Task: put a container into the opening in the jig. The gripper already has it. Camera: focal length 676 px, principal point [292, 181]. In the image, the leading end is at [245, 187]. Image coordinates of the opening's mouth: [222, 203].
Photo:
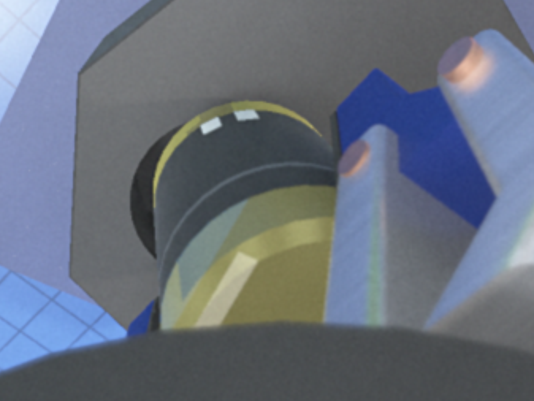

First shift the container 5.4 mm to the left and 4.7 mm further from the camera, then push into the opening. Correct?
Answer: No. Tilt the container's tail end 4.2 deg to the left, pivoting on its leading end. Then make that move, and guide it straight in.
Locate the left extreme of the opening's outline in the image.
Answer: [131, 217]
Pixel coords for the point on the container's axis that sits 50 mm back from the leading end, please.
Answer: [297, 309]
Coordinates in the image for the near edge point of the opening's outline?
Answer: [208, 116]
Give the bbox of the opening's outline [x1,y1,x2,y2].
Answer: [129, 116, 311, 282]
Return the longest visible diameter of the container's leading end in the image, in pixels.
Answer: 162 px
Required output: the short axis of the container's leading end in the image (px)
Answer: 149 px
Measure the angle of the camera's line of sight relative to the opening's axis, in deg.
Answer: 22.9 deg
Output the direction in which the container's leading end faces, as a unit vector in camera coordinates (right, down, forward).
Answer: [-0.21, -0.33, 0.92]
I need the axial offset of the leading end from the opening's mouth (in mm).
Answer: 4.7 mm
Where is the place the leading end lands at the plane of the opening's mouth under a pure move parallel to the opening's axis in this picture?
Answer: [243, 179]
